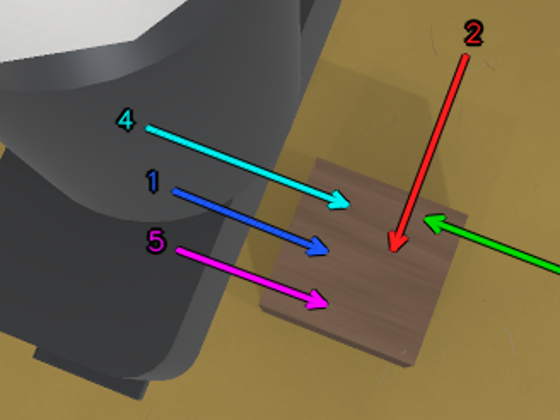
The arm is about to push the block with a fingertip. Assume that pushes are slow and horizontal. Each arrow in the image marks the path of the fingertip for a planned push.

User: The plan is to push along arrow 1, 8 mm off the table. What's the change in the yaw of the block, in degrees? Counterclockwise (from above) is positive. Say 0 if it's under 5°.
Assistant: 0
